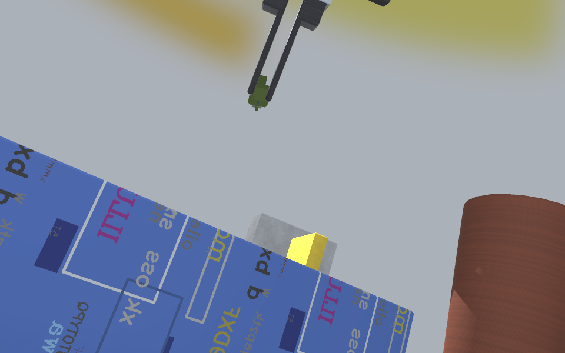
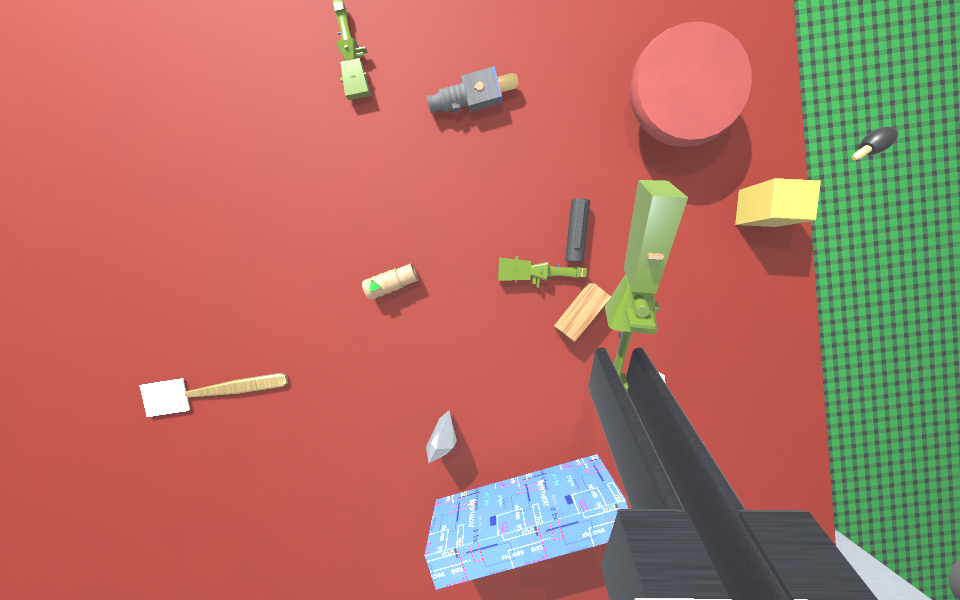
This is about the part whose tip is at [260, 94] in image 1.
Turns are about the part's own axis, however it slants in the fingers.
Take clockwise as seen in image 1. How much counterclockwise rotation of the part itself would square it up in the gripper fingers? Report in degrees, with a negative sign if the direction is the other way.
-11
